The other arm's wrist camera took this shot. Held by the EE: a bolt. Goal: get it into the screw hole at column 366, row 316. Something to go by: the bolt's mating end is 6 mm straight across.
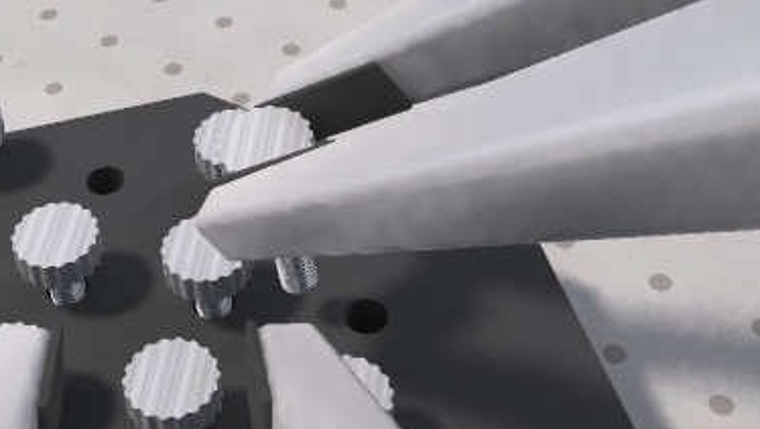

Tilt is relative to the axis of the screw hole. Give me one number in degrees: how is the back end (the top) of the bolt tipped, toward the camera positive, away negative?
+2°
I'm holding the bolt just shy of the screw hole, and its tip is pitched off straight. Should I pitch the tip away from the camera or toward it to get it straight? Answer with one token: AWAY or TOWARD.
TOWARD
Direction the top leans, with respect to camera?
Toward the camera.
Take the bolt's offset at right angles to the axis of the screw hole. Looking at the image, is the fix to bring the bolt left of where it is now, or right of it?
The fix is to bring it right.
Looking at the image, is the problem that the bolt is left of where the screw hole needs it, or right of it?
It's left of it.
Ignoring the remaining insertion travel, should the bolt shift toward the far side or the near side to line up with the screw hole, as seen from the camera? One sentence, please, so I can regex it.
It should shift toward the near side.
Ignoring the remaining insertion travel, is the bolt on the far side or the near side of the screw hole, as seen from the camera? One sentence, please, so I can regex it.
It is on the far side.
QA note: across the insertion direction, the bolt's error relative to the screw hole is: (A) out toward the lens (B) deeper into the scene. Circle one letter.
B
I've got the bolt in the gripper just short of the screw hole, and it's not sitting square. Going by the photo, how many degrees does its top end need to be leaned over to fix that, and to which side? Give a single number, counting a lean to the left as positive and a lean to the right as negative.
-6°
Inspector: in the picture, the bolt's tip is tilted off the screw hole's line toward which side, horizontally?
Right
